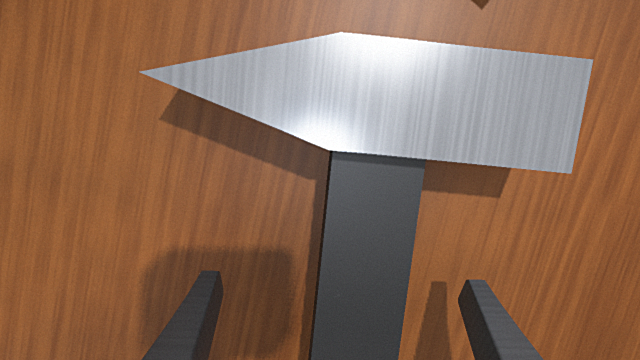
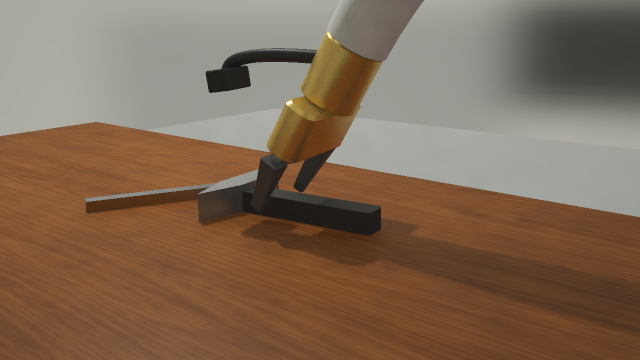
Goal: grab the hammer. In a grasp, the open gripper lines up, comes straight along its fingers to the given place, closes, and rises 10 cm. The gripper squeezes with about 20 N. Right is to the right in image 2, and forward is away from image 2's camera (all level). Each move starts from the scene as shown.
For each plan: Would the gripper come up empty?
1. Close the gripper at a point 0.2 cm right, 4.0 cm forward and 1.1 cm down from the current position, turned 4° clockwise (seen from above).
Yes
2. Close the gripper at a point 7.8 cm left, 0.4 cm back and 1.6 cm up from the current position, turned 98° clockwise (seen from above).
Yes
